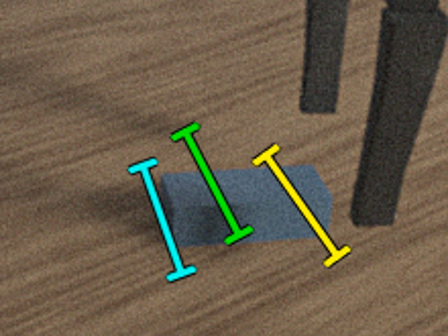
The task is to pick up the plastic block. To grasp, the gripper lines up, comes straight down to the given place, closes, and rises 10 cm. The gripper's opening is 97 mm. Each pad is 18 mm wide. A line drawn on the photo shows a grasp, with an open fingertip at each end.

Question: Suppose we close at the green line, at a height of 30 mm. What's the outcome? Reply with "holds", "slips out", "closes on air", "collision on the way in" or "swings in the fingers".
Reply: closes on air
